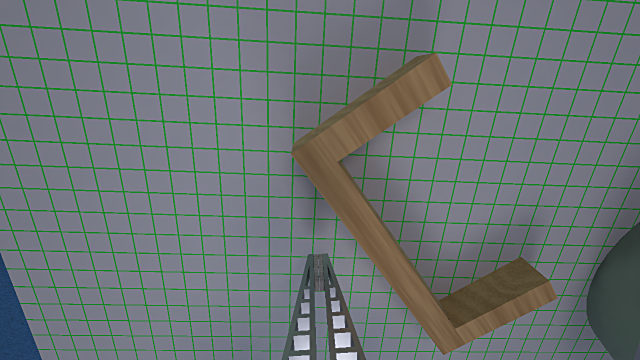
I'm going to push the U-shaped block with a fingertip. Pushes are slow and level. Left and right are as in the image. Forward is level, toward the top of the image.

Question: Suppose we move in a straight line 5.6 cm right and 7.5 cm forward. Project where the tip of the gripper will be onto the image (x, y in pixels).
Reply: (430, 129)

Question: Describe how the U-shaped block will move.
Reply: It slides, and turns clockwise by about 35° (seen from above).
